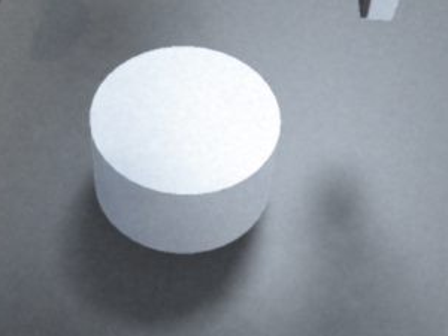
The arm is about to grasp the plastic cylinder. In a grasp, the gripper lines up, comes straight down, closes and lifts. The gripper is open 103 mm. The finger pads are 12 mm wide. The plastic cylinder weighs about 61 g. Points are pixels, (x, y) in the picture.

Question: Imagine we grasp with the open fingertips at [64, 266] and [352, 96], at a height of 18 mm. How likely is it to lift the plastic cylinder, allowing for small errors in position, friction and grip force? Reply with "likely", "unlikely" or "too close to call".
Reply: too close to call
